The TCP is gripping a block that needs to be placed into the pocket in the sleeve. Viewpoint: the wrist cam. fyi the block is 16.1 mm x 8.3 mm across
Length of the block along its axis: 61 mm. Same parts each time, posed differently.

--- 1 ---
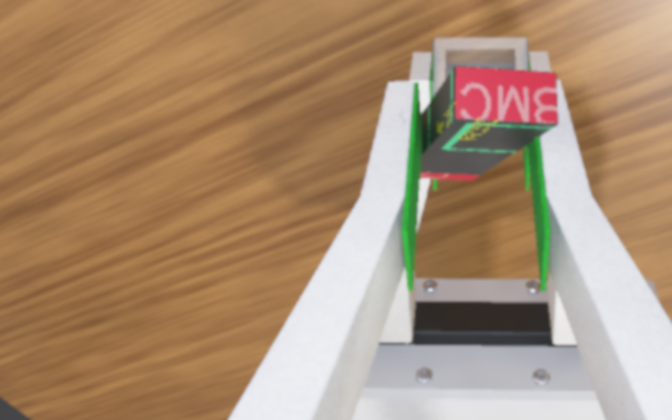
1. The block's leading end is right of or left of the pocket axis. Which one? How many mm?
10.2 mm left

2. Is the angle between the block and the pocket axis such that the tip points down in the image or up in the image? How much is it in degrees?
2 deg down

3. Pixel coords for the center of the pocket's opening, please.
[480, 67]

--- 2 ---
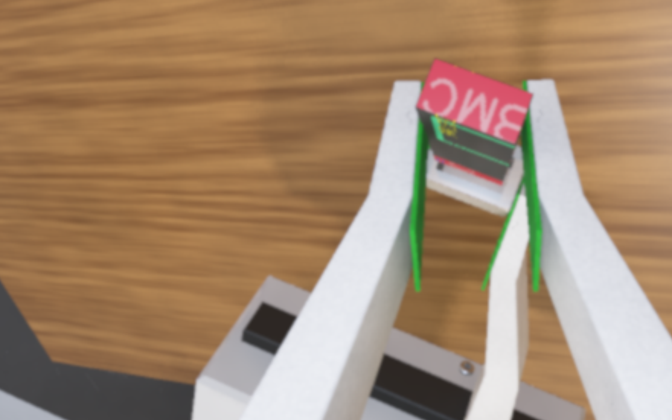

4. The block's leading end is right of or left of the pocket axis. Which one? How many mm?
0.1 mm left

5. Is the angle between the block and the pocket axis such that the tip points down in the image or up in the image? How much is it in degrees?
0 deg

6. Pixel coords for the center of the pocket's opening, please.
[475, 163]

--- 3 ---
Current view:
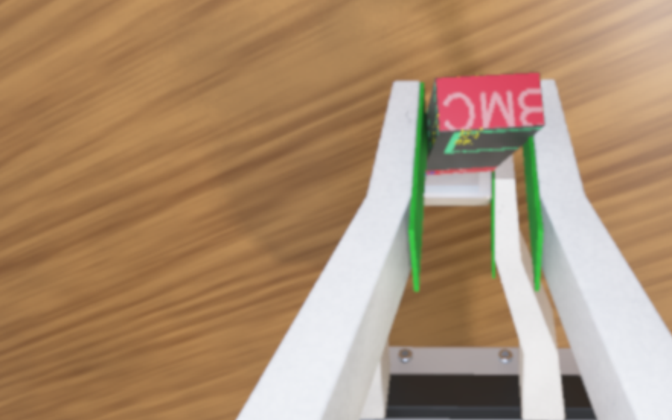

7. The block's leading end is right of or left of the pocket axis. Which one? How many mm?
3.3 mm right

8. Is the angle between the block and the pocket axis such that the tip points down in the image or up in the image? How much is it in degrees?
0 deg

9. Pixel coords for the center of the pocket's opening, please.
[445, 166]

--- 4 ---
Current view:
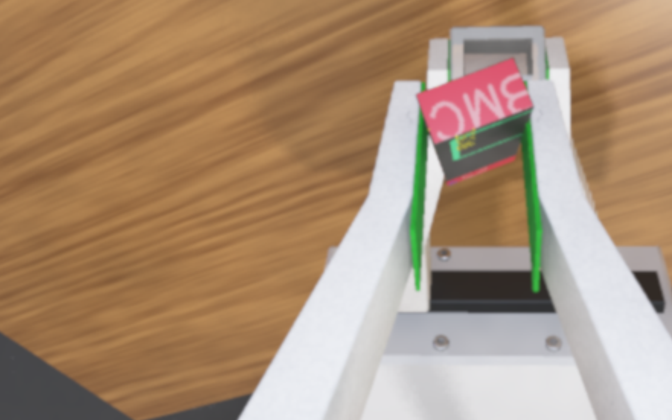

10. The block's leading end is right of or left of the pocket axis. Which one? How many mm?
6.1 mm left

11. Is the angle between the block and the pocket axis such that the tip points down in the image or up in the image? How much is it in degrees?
5 deg down

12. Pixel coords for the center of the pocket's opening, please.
[497, 56]

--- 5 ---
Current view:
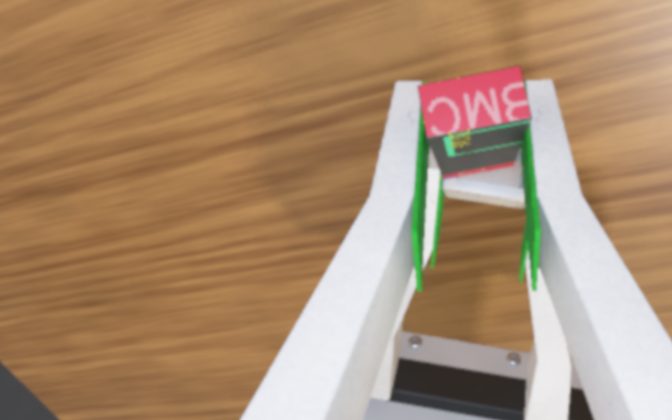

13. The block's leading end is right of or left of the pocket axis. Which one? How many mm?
4.3 mm left

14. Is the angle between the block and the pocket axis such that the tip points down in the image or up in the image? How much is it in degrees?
0 deg

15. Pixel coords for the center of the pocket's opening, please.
[491, 165]

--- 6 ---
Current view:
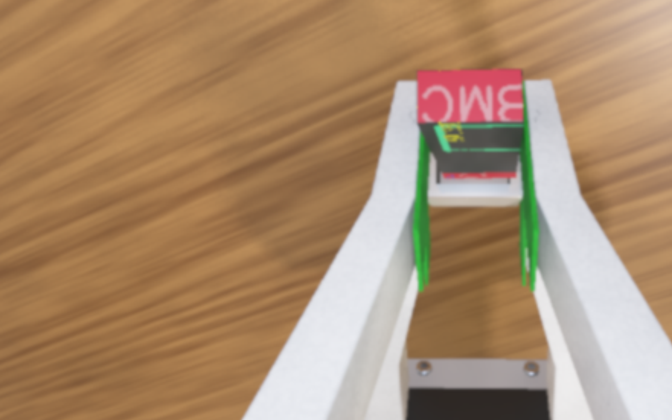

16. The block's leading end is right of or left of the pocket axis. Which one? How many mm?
1.7 mm right

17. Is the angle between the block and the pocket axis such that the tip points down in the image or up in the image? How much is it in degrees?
2 deg down

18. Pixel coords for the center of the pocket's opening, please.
[472, 163]

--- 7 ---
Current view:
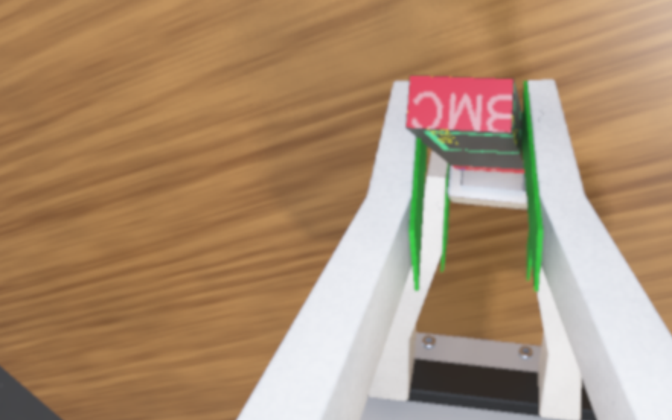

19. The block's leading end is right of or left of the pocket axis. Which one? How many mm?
1.1 mm left

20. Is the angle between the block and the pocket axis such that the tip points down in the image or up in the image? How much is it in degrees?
1 deg down

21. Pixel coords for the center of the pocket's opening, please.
[494, 170]

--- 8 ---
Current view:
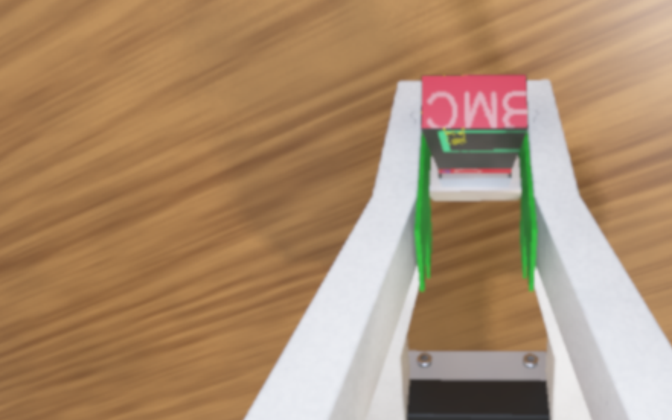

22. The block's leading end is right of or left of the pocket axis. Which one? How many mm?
0.0 mm

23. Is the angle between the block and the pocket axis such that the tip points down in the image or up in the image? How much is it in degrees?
0 deg

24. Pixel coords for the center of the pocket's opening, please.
[474, 158]
